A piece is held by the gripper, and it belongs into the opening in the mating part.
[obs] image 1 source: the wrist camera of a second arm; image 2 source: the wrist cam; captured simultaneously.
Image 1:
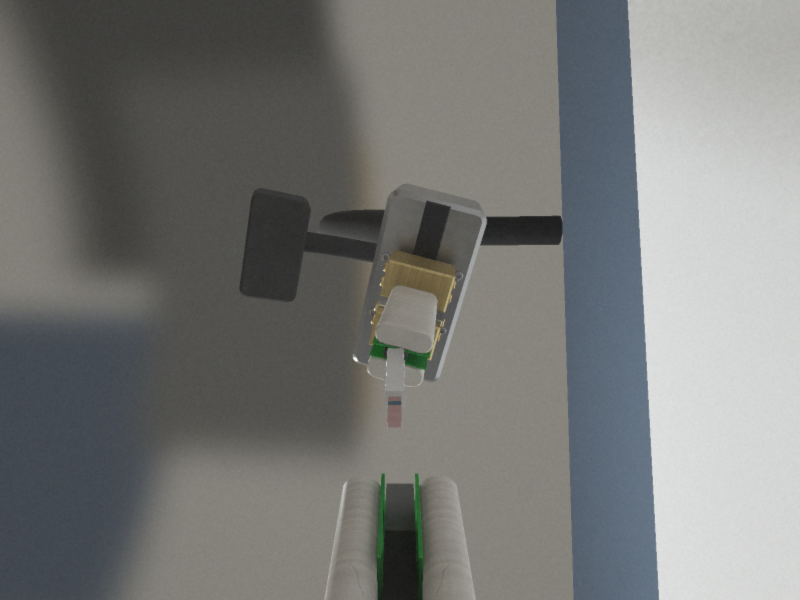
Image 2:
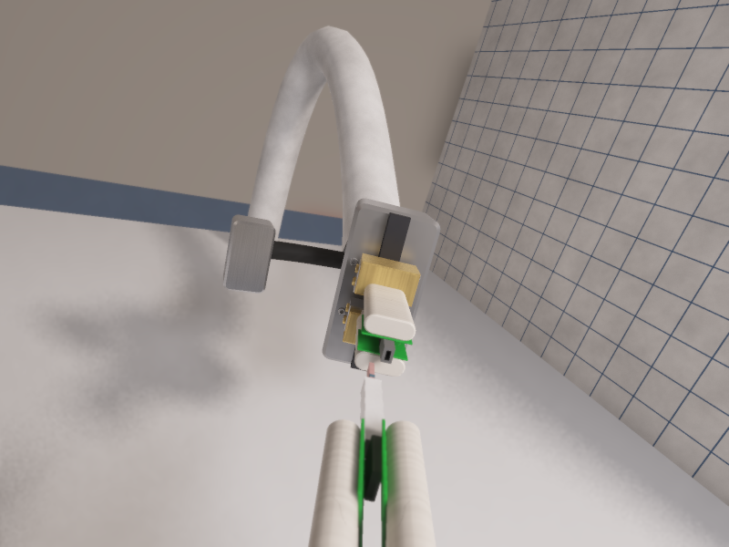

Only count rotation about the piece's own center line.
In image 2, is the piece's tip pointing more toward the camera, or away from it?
away
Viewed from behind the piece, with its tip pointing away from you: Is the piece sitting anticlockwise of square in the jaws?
no
